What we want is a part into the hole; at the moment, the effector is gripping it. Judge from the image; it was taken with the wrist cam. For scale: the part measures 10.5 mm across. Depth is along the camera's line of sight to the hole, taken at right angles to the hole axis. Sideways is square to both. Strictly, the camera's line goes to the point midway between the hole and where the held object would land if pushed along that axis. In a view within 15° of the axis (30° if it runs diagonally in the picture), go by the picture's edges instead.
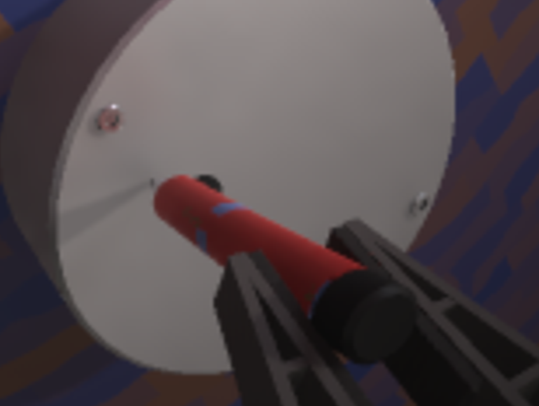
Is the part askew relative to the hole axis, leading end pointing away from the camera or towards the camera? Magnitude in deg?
10° away
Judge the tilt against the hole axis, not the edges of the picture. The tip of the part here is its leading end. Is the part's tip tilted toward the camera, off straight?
No.
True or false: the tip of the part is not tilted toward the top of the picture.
True
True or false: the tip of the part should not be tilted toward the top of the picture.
False
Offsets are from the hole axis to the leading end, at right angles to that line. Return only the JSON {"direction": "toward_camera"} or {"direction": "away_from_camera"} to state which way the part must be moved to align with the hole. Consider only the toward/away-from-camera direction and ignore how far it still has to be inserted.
{"direction": "away_from_camera"}
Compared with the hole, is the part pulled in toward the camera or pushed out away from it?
Pulled in
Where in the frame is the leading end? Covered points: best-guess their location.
(152, 182)
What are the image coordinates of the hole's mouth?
(198, 200)
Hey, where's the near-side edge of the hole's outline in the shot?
(181, 187)
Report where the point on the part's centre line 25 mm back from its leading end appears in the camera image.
(186, 204)
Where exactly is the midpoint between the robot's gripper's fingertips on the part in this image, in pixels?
(287, 261)
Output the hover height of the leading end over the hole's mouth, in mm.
0.2
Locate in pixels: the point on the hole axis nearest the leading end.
(198, 200)
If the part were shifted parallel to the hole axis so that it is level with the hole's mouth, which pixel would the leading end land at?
(151, 181)
